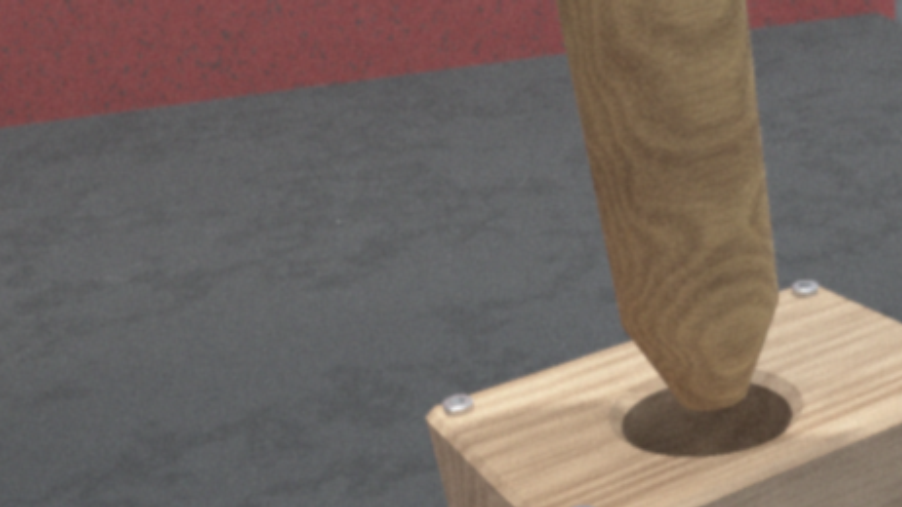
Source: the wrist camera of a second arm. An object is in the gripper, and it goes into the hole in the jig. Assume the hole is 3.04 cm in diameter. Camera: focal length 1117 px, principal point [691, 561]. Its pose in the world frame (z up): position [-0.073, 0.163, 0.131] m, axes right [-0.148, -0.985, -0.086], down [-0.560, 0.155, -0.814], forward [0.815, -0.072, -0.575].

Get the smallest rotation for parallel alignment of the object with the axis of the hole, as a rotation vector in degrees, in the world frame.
[4, 0, 0]
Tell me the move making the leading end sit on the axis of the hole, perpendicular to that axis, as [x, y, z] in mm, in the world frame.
[-0.3, 1.5, 0.0]
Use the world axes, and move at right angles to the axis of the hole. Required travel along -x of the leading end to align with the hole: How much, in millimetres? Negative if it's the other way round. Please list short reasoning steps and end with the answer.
Move right ≈ -1.5 mm, along [-0.12, -0.99, 0.00]
Move farther from the camera ≈ -0.5 mm, along [0.99, -0.12, 0.00]
x: -1.5 × -0.12 + -0.5 × 0.99 = -0.3 mm
Answer: 0.3
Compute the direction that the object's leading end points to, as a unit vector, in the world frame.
[0.00, -0.07, -1.00]
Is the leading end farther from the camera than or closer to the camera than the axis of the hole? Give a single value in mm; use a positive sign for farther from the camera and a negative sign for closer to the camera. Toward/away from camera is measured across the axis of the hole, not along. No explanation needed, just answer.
0.5
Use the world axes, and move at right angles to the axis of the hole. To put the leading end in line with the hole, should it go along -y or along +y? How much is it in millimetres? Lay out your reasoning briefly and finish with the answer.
Move right ≈ -1.5 mm, along [-0.12, -0.99, 0.00]
Move farther from the camera ≈ -0.5 mm, along [0.99, -0.12, 0.00]
y: -1.5 × -0.99 + -0.5 × -0.12 = 1.5 mm
Answer: +y, 1.5 mm
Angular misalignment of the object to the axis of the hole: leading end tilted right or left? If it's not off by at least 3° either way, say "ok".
Right
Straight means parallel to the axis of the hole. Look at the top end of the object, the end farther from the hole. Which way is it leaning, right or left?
Left
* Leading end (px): [712, 393]
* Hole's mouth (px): [705, 408]
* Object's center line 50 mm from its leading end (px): [666, 96]
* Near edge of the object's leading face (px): [714, 409]
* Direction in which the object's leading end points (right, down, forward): [0.15, 0.80, 0.57]
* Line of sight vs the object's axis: 63°
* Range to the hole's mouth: 19.9 cm
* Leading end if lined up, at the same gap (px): [704, 395]
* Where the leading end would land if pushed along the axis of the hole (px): [713, 406]
